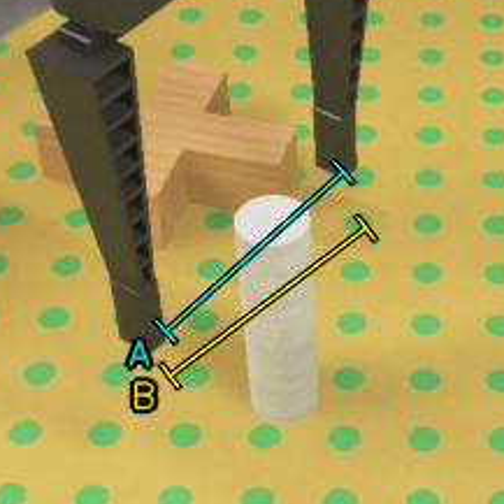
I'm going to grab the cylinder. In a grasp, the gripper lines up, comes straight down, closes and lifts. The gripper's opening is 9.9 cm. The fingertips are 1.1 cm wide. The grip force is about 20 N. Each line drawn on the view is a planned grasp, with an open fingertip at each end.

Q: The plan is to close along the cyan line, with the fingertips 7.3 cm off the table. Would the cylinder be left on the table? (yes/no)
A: no
